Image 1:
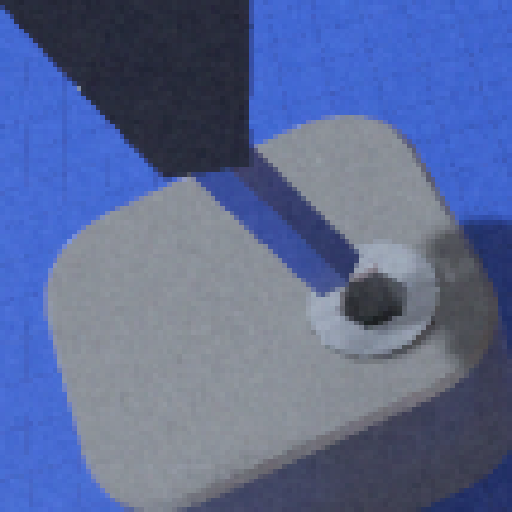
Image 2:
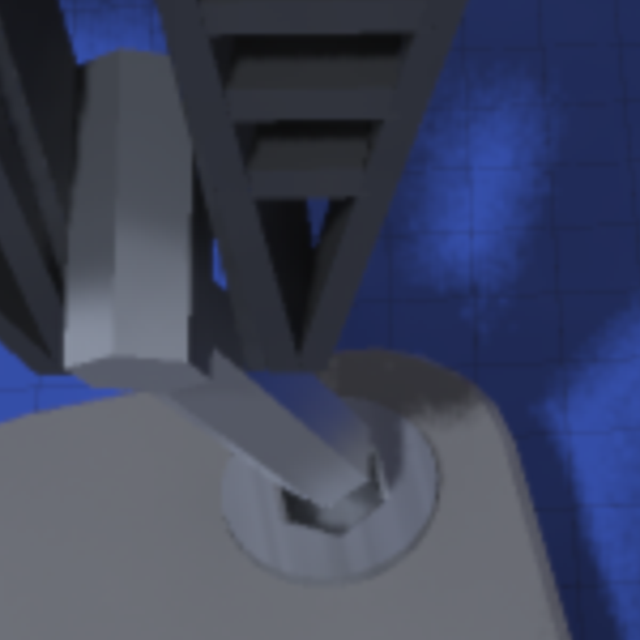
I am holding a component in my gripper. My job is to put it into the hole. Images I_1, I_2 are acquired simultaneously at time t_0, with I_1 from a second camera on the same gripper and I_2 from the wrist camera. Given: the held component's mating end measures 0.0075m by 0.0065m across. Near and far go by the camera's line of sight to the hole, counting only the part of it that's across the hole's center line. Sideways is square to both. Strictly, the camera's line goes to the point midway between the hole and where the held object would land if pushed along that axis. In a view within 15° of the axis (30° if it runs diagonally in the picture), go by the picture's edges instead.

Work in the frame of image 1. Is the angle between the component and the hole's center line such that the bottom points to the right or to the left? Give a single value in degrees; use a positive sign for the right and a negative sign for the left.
18
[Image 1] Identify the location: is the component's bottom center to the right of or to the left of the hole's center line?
Left
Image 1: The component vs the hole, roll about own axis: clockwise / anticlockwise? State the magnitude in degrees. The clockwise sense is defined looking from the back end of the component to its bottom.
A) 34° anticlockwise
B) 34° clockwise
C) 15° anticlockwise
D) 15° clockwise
D
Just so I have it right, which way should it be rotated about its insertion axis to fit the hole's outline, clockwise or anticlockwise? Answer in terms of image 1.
Anticlockwise
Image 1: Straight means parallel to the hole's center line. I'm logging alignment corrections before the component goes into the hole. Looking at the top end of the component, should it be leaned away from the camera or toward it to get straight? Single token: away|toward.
toward
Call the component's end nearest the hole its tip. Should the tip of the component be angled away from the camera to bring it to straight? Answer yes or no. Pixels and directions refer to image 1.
yes
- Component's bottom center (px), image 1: [335, 270]
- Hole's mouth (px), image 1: [373, 297]
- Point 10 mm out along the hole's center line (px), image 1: [354, 249]
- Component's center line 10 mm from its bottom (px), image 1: [282, 220]
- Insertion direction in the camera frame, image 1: [0.14, 0.57, 0.81]
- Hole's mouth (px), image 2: [329, 484]
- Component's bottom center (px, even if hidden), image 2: [325, 457]
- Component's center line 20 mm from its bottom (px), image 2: [235, 383]
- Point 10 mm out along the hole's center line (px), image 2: [312, 406]
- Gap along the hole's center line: 7.8 mm
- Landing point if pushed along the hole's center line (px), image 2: [337, 516]
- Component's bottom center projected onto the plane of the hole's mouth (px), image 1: [350, 307]
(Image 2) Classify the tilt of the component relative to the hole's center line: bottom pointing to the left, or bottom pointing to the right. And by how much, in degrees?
12° right
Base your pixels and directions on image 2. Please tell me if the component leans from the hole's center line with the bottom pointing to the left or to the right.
Right
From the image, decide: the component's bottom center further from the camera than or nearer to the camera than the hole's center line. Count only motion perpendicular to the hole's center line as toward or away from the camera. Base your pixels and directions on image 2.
Nearer
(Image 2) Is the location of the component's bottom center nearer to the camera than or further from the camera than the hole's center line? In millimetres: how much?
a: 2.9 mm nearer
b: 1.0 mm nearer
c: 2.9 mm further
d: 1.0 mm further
a
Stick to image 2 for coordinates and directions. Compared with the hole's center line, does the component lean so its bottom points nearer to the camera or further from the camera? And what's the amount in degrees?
18° further
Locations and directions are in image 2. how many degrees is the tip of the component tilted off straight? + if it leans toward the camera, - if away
-18°
